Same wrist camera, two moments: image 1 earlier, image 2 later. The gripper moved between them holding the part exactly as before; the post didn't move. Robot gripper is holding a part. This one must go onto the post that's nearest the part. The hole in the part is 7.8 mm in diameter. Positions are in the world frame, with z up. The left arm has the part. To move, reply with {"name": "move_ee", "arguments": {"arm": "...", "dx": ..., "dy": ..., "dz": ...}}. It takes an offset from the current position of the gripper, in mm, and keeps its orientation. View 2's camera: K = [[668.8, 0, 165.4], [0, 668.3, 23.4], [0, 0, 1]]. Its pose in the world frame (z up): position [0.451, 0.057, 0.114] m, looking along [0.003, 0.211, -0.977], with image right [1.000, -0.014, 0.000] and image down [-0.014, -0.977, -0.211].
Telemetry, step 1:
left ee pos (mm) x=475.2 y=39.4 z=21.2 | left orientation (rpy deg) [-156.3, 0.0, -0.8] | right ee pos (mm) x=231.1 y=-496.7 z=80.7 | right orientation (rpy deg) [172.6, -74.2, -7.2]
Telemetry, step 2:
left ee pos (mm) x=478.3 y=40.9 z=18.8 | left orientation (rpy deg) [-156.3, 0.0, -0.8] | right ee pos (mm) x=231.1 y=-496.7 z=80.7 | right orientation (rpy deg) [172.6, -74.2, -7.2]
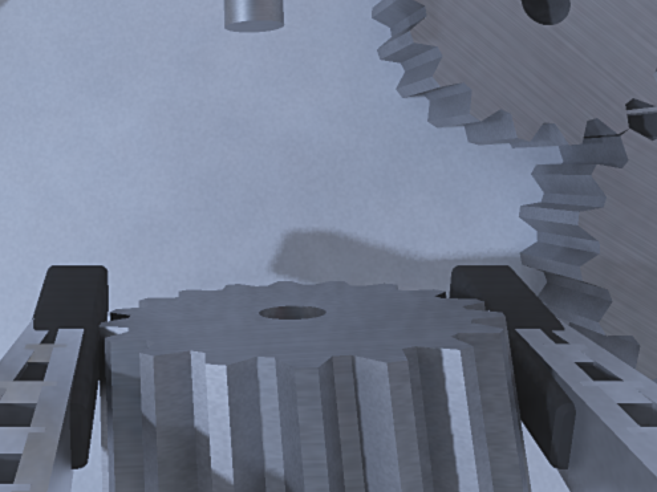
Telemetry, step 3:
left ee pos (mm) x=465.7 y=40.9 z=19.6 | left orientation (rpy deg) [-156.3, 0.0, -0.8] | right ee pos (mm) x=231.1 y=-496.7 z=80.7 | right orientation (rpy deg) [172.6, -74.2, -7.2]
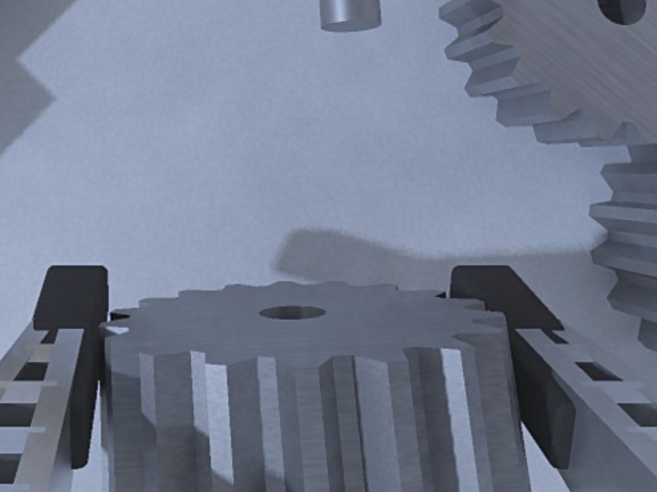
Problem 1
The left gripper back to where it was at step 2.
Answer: {"name": "move_ee", "arguments": {"arm": "left", "dx": 12.6, "dy": 0.0, "dz": -0.8}}
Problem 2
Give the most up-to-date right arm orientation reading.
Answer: [172.6, -74.2, -7.2]
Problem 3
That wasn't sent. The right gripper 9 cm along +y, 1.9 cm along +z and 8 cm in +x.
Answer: {"name": "move_ee", "arguments": {"arm": "right", "dx": 80.0, "dy": 90.0, "dz": 19.0}}
